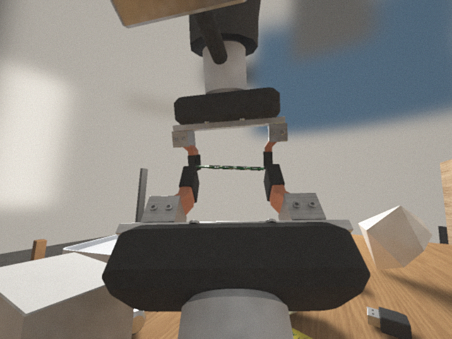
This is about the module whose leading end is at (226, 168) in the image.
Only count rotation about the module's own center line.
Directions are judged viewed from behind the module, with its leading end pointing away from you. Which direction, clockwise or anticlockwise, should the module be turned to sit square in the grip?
Clockwise
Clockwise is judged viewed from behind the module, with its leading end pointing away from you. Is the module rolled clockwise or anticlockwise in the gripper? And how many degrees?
Anticlockwise, 4°
